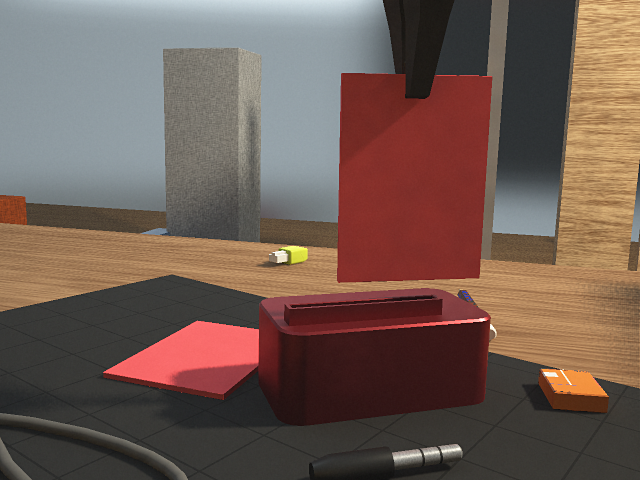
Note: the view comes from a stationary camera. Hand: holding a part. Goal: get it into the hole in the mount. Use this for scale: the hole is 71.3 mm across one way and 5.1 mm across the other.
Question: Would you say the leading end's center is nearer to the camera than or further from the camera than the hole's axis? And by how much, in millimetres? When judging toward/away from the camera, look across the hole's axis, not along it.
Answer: Further, 11.2 mm
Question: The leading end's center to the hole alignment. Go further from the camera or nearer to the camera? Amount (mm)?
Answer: Nearer, 11.2 mm
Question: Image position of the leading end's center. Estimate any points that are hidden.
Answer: [409, 279]
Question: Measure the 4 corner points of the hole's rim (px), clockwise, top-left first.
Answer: [289, 304], [432, 295], [437, 298], [292, 307]
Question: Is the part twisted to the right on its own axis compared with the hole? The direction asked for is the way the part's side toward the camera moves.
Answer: No
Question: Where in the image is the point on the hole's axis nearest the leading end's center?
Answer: [366, 283]
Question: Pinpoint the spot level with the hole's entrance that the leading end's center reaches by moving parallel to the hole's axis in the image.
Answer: [408, 297]
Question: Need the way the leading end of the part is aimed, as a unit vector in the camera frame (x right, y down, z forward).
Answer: [-0.01, 0.98, 0.19]
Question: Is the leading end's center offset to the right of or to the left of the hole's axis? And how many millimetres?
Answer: Right, 19.9 mm
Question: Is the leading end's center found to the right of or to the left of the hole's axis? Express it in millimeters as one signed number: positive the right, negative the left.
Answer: 19.9
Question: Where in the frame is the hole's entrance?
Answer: [365, 301]
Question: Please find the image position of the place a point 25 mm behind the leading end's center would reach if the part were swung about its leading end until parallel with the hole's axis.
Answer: [411, 227]
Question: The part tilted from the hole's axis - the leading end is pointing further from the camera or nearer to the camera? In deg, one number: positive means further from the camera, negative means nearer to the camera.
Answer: 1
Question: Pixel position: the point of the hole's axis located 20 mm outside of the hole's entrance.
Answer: [367, 259]
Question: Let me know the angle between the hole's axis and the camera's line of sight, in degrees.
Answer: 74 deg
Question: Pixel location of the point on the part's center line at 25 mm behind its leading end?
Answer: [411, 227]
